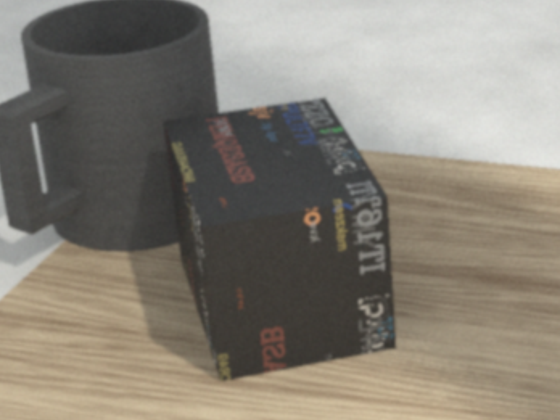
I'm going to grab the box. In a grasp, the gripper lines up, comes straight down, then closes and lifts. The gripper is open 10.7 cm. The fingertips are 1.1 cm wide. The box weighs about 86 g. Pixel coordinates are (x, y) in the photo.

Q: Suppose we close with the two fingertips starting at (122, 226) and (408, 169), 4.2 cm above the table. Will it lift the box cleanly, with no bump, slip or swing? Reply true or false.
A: true
